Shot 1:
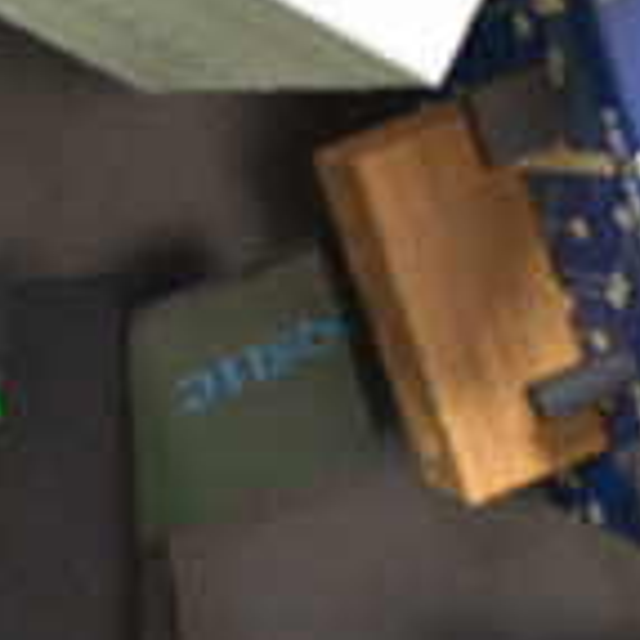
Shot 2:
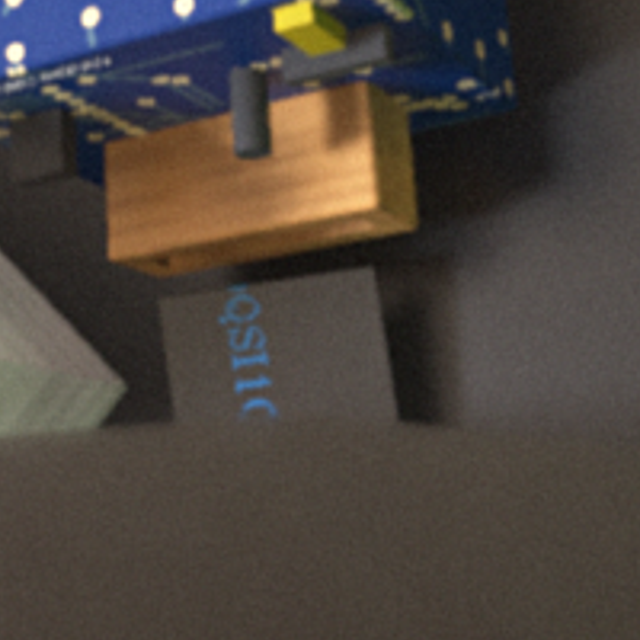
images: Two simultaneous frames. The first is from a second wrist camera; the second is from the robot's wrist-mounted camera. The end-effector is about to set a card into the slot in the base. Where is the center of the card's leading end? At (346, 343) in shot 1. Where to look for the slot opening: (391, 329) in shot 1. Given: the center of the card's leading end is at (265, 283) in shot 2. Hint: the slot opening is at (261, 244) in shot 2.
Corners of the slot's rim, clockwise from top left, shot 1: (336, 192), (353, 194), (446, 466), (428, 458)
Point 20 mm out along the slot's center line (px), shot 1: (191, 414)
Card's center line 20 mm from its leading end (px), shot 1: (143, 432)
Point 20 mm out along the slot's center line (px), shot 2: (273, 423)
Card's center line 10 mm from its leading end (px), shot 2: (278, 371)
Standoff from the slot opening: 4 mm
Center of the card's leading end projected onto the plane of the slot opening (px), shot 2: (263, 246)
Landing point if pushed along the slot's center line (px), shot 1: (387, 326)

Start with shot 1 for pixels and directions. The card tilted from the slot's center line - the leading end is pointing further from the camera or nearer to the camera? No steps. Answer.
Nearer

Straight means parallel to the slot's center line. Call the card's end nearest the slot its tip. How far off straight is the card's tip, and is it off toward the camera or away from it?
6°, toward the camera

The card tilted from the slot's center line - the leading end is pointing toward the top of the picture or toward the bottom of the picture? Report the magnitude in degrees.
Up, 1°

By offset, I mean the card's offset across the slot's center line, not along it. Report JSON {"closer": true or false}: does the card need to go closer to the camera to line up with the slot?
{"closer": true}

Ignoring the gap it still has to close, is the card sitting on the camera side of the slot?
No

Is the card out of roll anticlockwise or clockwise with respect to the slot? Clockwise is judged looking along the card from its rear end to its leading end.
Clockwise

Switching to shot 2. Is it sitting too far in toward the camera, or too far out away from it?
Too far out away from it

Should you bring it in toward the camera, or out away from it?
In toward the camera
